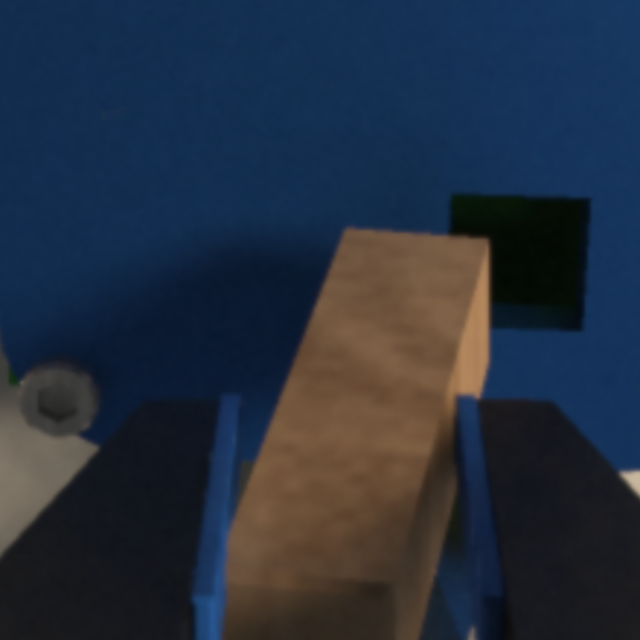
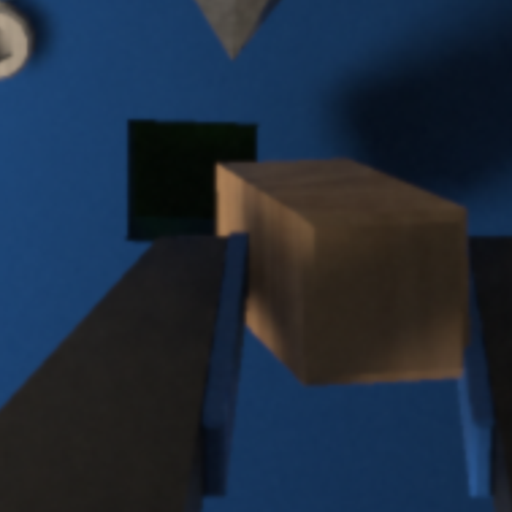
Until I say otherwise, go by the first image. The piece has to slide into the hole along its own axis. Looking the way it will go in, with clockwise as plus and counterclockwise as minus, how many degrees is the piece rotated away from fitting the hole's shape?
-2°

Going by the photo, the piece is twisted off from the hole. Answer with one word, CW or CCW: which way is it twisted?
CCW

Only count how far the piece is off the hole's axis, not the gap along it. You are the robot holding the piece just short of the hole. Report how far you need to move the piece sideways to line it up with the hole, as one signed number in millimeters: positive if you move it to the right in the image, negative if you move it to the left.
+8.1 mm

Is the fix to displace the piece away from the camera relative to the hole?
Yes

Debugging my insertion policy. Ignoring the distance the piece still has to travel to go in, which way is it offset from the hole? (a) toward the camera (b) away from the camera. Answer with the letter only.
a

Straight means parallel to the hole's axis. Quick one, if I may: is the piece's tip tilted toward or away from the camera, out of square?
Toward

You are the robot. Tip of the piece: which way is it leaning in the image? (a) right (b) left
a

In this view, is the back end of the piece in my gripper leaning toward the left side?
Yes

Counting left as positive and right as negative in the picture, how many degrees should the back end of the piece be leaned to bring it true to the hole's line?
-13°
